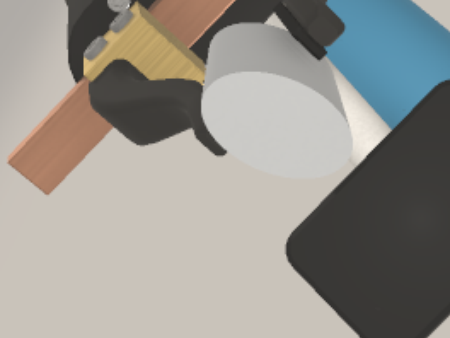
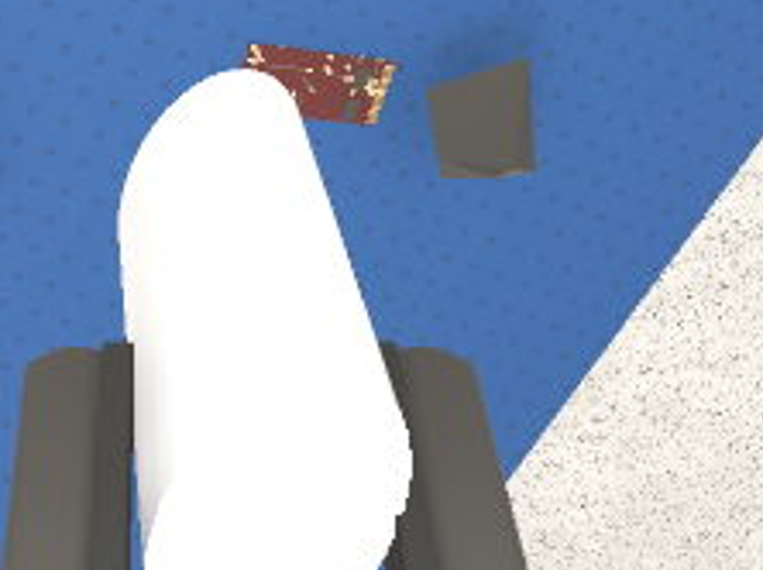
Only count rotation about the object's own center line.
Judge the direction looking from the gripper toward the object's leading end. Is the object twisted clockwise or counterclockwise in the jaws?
clockwise

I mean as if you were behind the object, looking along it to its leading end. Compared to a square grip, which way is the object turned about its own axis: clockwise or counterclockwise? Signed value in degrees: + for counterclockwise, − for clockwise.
-20

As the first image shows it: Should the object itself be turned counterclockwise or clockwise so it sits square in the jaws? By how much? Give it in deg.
20° clockwise
